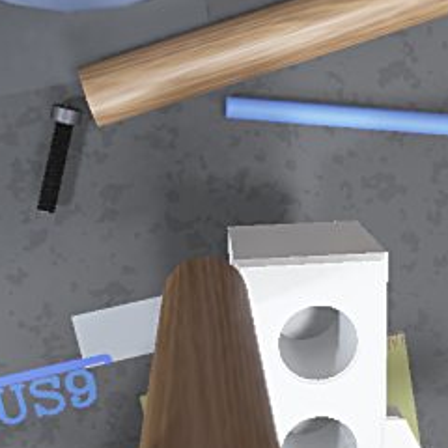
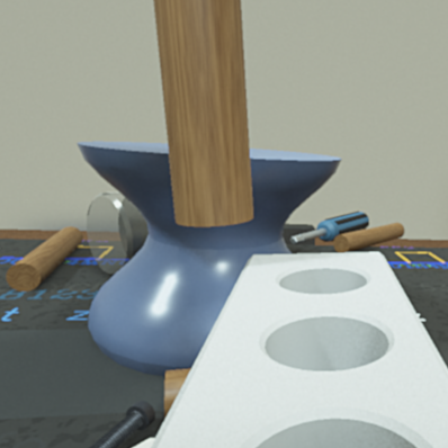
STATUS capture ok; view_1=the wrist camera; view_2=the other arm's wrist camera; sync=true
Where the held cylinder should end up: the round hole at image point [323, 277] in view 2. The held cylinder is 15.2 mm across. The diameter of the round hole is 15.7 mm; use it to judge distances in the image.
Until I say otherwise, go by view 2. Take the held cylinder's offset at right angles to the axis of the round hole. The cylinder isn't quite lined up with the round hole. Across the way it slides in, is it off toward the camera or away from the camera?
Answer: away

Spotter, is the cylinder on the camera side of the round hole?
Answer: No

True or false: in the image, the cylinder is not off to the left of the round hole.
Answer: False

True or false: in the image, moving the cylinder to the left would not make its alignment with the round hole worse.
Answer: False
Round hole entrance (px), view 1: (318, 344)
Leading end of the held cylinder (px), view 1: (205, 298)
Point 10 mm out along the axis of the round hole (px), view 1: (327, 366)
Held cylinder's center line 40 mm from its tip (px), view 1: (208, 404)
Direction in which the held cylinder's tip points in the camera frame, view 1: [-0.05, -0.23, 0.97]
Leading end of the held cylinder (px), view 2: (215, 218)
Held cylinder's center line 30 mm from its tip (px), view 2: (202, 59)
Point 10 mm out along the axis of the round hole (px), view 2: (322, 222)
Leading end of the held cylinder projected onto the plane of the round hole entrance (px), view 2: (218, 259)
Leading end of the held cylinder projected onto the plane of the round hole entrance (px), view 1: (205, 283)
